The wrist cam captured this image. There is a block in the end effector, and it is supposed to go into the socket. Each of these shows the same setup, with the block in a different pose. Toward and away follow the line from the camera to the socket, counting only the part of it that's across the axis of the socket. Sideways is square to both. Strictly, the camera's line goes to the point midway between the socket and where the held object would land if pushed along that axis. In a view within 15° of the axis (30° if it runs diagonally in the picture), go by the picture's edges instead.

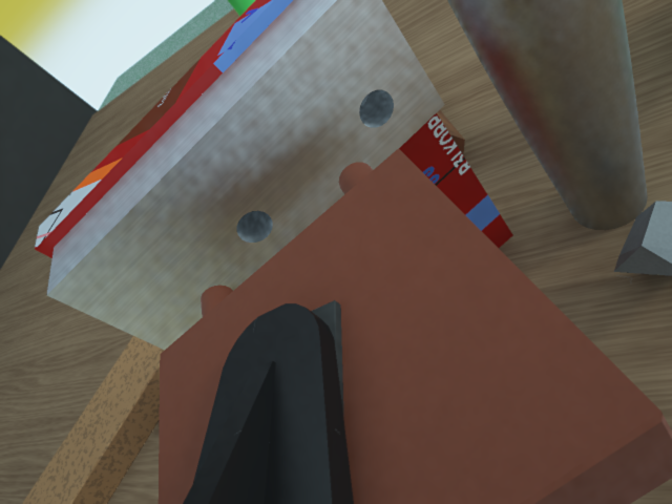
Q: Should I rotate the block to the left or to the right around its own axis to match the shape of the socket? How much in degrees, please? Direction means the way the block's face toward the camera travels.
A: 0°
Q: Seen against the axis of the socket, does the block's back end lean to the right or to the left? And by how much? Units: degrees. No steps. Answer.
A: Left, 5°
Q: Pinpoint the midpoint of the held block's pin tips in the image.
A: (284, 239)
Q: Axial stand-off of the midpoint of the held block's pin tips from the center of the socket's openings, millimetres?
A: 13.2 mm

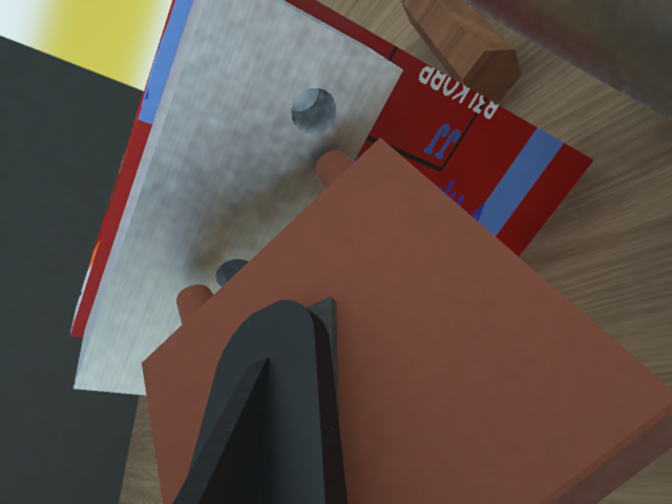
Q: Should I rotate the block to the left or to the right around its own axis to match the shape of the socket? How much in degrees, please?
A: Left, 24°
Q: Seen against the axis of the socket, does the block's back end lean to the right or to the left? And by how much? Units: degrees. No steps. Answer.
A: Right, 7°
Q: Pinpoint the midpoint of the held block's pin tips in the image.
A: (260, 233)
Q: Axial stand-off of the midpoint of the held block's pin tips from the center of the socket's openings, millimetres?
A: 2.3 mm

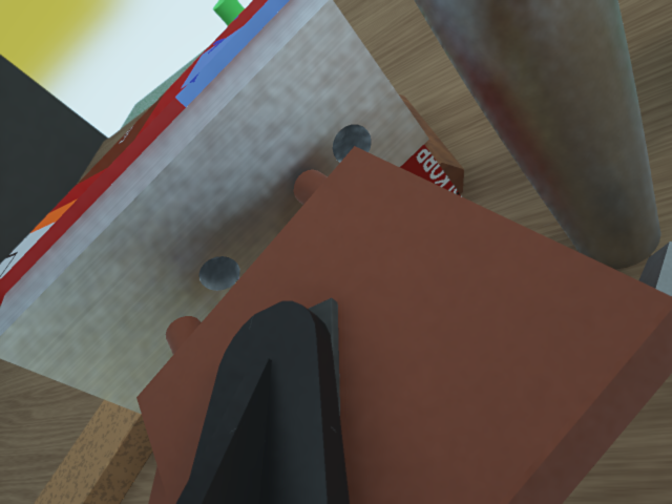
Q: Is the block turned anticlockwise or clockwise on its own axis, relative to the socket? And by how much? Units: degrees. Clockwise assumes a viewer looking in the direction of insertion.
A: 0°
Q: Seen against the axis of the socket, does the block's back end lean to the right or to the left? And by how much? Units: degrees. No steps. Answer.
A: Right, 10°
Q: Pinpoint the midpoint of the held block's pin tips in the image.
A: (246, 257)
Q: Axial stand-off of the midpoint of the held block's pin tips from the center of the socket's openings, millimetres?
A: 3.4 mm

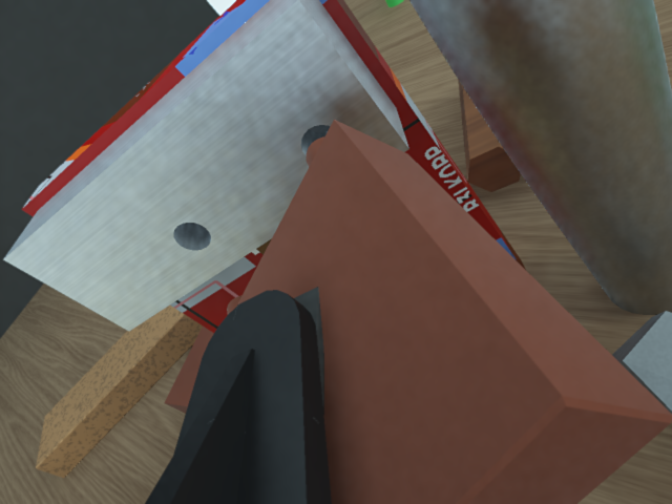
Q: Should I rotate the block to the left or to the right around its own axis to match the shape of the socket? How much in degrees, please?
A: Right, 22°
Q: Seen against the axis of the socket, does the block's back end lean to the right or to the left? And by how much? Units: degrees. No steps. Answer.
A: Right, 12°
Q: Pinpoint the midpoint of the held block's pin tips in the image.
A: (280, 236)
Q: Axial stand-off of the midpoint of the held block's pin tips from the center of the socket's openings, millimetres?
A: 10.4 mm

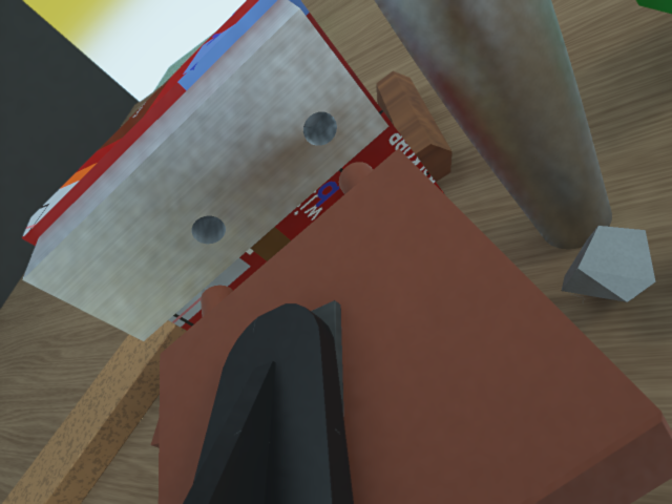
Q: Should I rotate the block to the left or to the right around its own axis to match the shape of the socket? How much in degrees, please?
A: 0°
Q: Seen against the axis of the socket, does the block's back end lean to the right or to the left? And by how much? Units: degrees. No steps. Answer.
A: 0°
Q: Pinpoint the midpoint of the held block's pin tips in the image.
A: (284, 239)
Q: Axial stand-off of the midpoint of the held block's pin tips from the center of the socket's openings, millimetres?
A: 25.0 mm

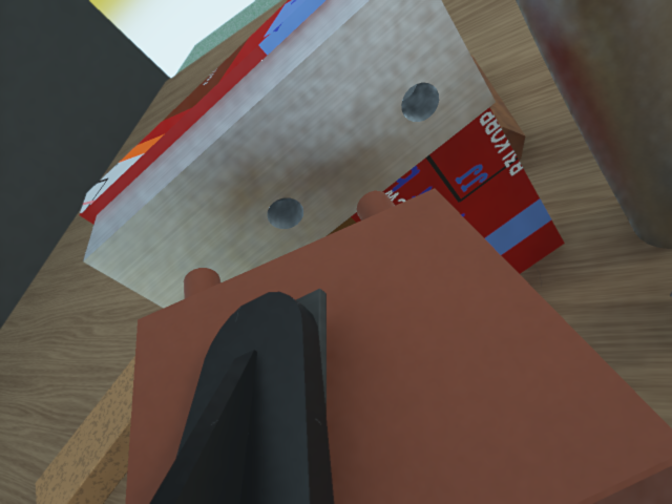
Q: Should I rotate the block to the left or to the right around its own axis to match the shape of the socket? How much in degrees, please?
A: Left, 20°
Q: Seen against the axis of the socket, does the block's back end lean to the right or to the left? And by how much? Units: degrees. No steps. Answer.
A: Right, 3°
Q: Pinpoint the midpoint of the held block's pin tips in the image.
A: (287, 242)
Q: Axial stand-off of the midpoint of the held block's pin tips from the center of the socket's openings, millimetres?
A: 12.1 mm

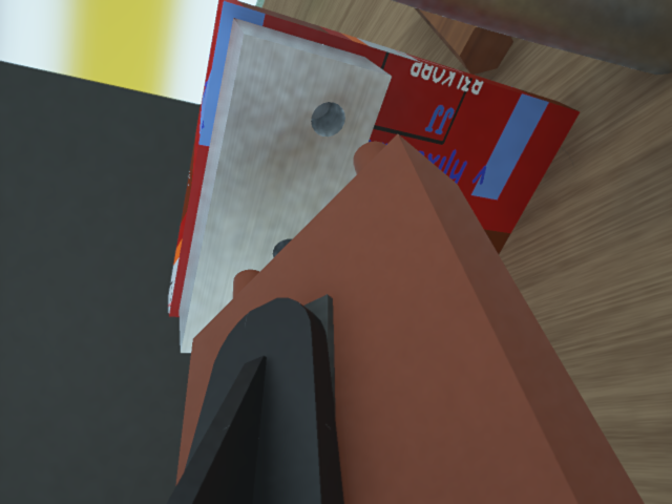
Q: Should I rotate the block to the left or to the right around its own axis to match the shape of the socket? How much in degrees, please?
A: Left, 23°
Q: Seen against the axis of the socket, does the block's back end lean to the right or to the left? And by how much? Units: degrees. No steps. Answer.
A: Left, 10°
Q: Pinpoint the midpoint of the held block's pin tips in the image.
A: (305, 223)
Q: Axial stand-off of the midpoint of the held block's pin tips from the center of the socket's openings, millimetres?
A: 24.6 mm

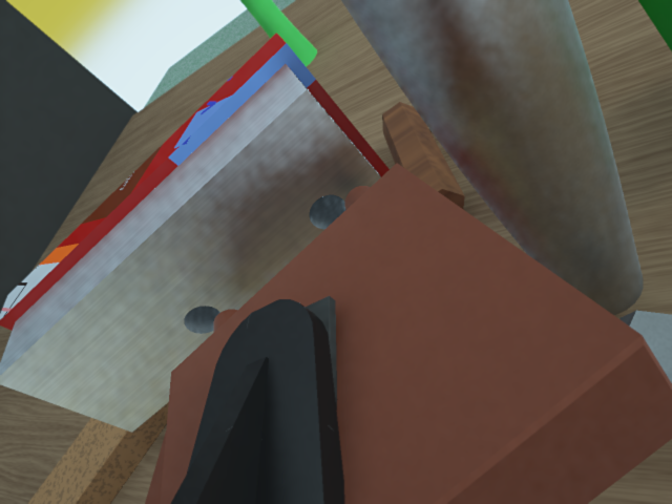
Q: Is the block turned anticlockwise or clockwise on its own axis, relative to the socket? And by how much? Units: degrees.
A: 0°
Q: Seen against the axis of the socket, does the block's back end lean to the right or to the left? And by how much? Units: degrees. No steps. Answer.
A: 0°
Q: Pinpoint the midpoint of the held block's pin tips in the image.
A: (294, 262)
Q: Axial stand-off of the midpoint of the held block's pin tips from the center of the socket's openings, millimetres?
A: 4.8 mm
